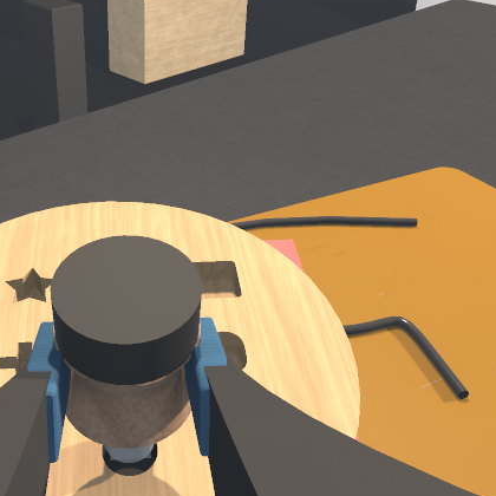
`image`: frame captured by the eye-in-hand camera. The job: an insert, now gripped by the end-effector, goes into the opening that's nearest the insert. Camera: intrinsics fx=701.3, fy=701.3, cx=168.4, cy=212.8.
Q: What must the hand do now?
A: It's lined up and straight, so slide it straight in.
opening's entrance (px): (130, 450)
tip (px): (129, 441)
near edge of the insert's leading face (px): (129, 463)
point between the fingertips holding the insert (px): (127, 347)
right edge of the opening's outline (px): (157, 449)
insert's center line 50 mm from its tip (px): (126, 300)
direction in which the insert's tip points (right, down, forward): [-0.03, 0.77, 0.64]
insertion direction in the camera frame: [-0.03, 0.77, 0.64]
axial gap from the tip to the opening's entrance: 3.7 mm
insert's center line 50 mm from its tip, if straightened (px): (126, 300)
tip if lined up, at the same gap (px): (129, 441)
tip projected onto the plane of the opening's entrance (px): (129, 450)
